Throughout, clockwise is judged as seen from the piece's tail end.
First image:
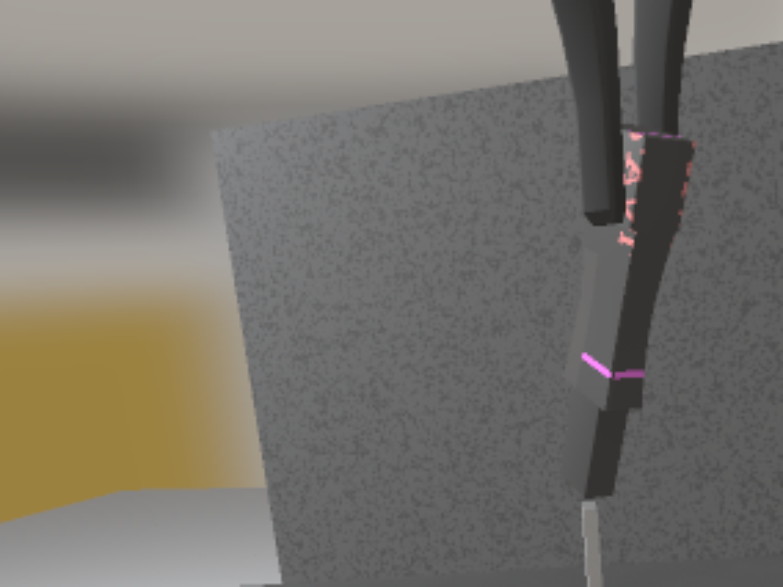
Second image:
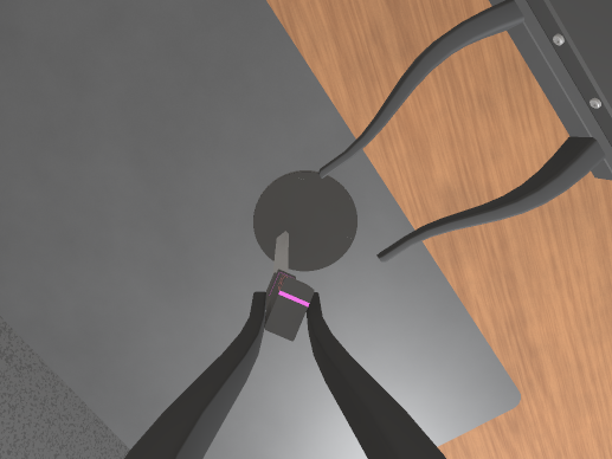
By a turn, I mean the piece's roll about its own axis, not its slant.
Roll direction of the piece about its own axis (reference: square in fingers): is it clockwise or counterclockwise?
Clockwise
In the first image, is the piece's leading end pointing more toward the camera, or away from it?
Away
